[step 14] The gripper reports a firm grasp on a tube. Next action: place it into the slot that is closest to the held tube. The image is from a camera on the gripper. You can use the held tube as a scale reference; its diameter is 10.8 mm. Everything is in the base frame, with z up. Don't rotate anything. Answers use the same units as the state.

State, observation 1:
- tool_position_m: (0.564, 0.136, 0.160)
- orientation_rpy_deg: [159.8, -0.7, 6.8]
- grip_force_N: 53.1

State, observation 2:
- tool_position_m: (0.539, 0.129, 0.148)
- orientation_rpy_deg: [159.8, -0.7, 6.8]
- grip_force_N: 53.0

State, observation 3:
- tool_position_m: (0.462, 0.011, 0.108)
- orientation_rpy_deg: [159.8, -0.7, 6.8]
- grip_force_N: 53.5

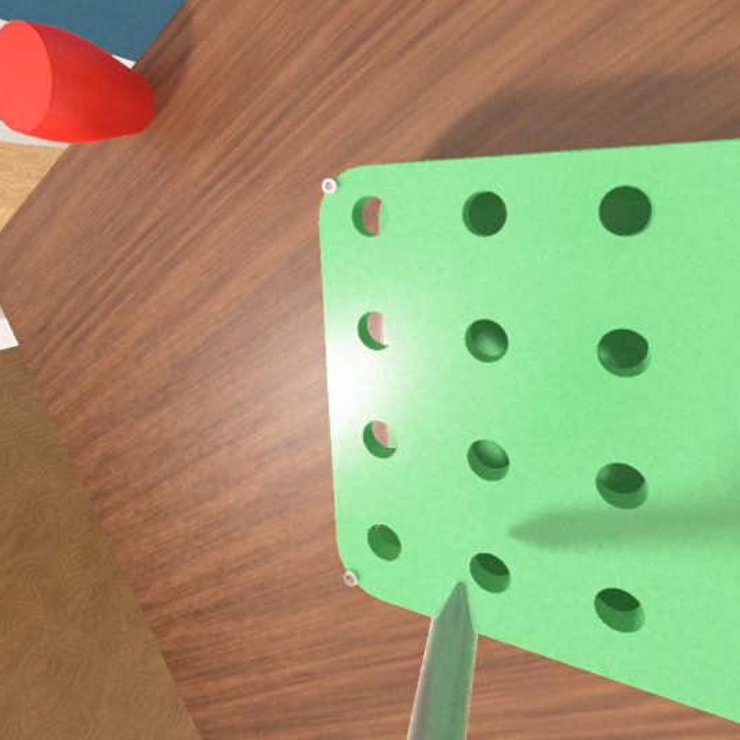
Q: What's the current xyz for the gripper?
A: (0.462, 0.011, 0.108)
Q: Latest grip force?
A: 53.5 N
